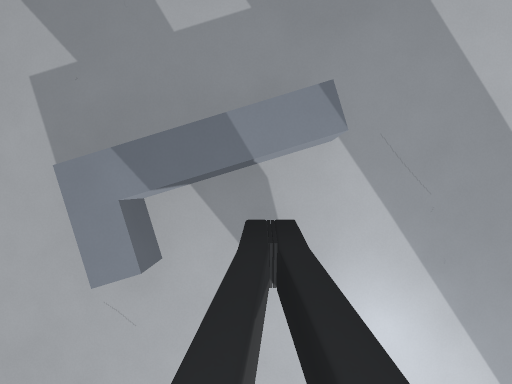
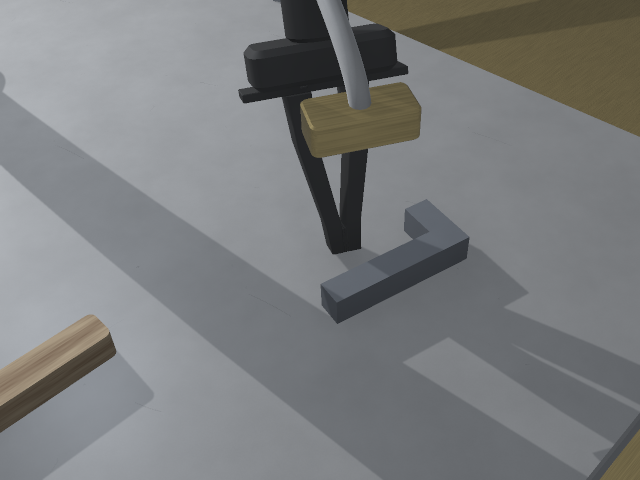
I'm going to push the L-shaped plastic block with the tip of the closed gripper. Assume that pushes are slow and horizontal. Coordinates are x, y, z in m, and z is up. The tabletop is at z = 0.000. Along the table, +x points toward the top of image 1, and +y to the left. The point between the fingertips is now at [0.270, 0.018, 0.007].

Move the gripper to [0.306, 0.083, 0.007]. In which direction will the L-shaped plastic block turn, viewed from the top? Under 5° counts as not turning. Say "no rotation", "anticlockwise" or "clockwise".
clockwise

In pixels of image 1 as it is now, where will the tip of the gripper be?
[127, 160]

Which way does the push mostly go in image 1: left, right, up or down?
left

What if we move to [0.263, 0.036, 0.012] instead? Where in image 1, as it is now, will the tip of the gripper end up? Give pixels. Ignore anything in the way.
[228, 259]

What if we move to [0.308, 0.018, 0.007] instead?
[270, 156]
